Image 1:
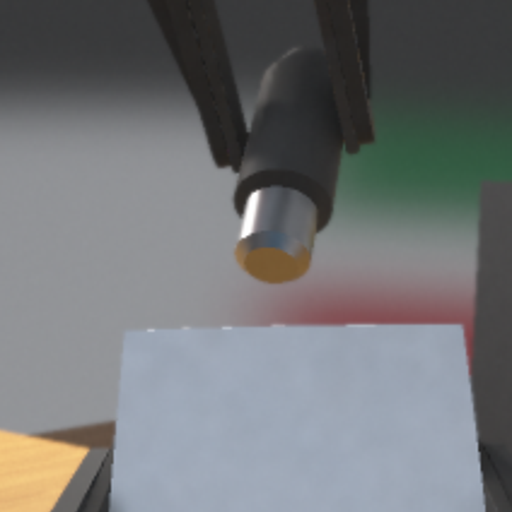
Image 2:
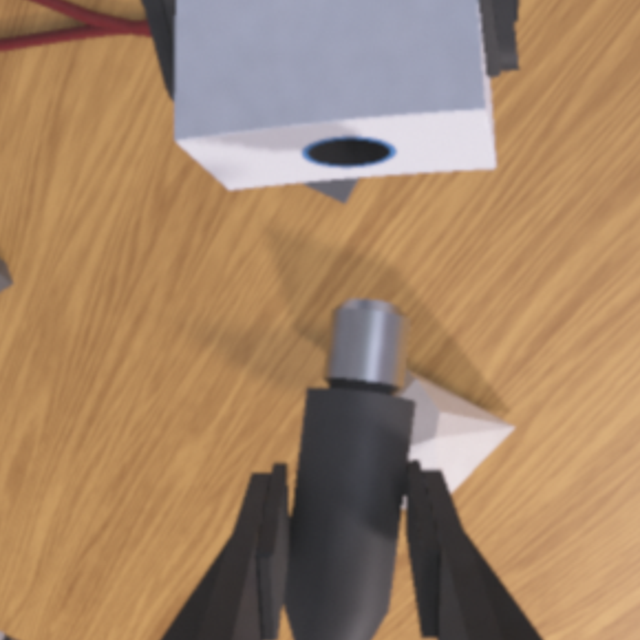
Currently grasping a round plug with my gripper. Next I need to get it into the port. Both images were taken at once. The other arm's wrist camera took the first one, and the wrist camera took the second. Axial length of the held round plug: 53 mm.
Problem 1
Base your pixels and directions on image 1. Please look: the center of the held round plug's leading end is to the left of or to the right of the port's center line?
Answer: Left

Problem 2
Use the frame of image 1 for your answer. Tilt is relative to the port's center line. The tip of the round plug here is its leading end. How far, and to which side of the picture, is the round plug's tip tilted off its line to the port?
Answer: 8° to the left

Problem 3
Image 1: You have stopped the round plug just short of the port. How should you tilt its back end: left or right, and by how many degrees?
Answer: Left, 8°

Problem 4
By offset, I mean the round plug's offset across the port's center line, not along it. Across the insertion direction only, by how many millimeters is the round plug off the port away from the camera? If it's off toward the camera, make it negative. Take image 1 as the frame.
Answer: +1.6 mm

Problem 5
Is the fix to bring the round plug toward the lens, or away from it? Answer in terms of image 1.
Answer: Toward the lens, 1.6 mm.
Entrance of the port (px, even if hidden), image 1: (289, 382)
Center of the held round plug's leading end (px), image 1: (270, 265)
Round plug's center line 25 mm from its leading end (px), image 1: (291, 162)
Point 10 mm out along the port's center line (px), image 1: (288, 328)
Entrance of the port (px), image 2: (349, 152)
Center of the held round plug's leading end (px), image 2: (372, 304)
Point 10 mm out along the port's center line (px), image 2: (351, 213)
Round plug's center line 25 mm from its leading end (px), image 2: (352, 467)
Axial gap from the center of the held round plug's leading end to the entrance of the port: 24.4 mm
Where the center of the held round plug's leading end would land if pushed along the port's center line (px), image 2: (367, 154)
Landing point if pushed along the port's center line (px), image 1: (271, 389)
